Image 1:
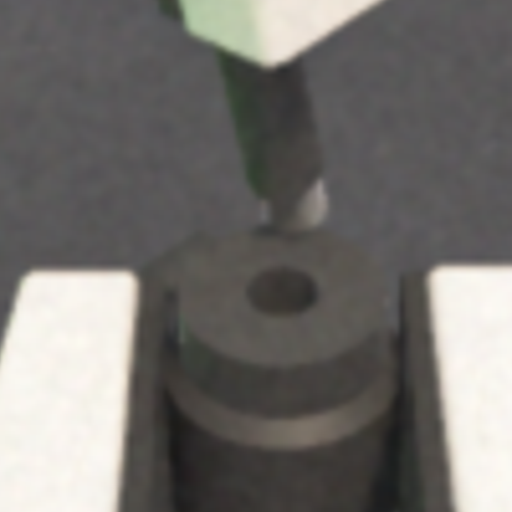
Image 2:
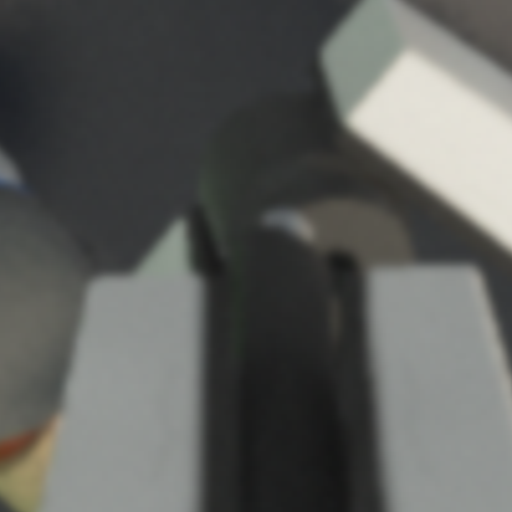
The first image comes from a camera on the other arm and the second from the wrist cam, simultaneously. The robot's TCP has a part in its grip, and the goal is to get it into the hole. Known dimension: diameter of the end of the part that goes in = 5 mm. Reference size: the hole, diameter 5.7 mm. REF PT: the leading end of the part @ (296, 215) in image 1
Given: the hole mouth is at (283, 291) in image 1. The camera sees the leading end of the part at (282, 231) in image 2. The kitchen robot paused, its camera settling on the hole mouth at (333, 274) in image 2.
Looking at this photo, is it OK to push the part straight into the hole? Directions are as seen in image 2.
Not yet. Tilt the part's rear end 11° right, pivoting on its tip. Shift the part 0.0028 m right and 0.0073 m to the far side. Then guide it straight in.
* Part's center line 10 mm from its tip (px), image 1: (272, 110)
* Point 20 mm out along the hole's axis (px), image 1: (280, 82)
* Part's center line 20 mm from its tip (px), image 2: (286, 356)
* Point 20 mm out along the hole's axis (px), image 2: (380, 381)
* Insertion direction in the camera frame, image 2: [-0.22, -0.51, 0.83]
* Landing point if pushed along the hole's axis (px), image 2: (280, 226)
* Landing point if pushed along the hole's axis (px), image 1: (296, 226)

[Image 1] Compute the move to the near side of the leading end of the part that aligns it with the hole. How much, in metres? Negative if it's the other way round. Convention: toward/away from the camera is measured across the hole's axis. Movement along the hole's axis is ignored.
0.0078

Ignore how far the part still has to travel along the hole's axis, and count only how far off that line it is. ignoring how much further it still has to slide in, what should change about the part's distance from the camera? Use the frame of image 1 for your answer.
make it closer

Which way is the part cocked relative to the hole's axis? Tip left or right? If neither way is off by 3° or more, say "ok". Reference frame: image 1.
Right

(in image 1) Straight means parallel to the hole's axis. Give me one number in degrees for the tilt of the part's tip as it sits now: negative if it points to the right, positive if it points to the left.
-10°
